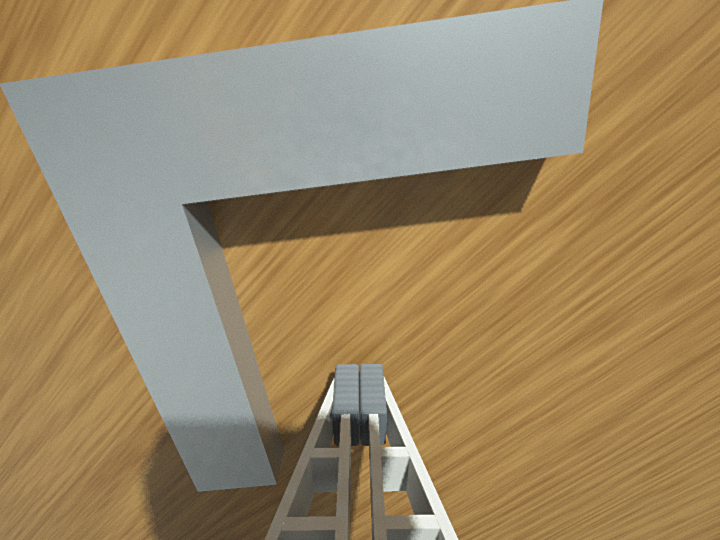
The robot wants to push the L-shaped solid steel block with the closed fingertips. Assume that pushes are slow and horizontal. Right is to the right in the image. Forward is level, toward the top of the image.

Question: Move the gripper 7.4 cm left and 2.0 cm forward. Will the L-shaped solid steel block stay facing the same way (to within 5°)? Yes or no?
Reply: No

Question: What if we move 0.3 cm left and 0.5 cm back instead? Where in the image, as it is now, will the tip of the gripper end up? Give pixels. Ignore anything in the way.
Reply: (349, 392)
